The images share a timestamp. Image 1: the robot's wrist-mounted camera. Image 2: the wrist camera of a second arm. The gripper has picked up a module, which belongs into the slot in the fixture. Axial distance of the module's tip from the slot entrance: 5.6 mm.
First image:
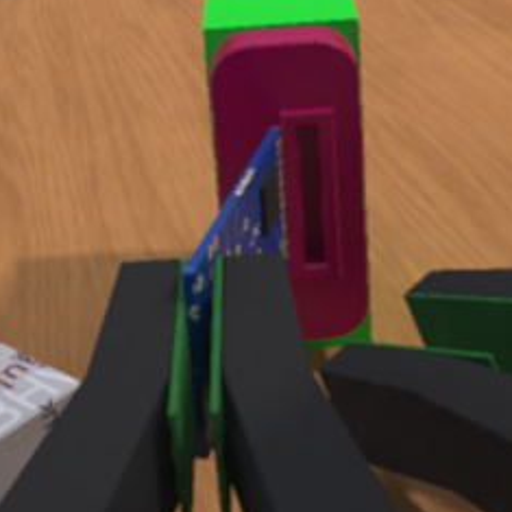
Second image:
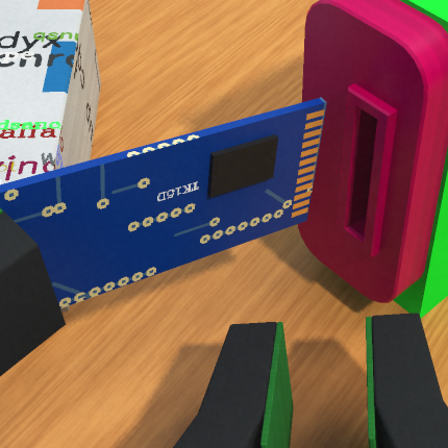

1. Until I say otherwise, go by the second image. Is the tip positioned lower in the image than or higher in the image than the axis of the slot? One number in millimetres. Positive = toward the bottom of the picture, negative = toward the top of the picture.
-6.8
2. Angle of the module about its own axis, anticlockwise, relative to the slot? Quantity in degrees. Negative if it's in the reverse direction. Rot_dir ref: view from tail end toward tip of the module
0
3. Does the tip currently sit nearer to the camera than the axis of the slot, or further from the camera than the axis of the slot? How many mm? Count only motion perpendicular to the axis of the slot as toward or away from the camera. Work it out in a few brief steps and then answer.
The second image: tip at (314, 161), slot at (359, 177)
The first image: tip at (279, 197), slot at (312, 197)
Let g be the gap along the axis, d the offset away from the second image's camera, and s the offset downward in the second image
s ≈ -6.8 mm
In the second image it looks 5.0 mm out along the axis: 0.82 g + 0.57 d + 0.01 s = 5.0
In the first image it looks -5.9 mm across the axis (right is positive): -0.63 d + 0.78 s = -5.9
Solving: g = 5.5 mm, d = 0.9 mm
So: 0.9 mm further
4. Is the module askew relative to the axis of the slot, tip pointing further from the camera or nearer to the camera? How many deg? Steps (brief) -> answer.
If it were straight, the module would be seen about 57° from end-on
It's seen about 59° from end-on
Its tail end leans 59 - 57 = 2° further from the camera, so its tip points nearer to the camera
So: 2° nearer
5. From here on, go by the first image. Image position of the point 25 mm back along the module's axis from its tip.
(254, 249)
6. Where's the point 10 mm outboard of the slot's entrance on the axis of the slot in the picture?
(315, 222)
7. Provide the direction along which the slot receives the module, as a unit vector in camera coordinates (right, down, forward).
[0.02, -0.34, 0.94]
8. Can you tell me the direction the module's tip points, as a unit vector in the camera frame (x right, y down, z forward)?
[0.21, -0.23, 0.95]
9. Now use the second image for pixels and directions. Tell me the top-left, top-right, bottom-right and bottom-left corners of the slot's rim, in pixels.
(358, 110), (374, 120), (361, 238), (346, 228)
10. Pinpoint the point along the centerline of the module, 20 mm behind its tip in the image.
(215, 193)
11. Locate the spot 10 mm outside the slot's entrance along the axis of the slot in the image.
(320, 204)
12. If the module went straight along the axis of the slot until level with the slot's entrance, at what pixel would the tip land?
(336, 147)
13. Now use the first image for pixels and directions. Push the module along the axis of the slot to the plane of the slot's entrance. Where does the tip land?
(279, 184)
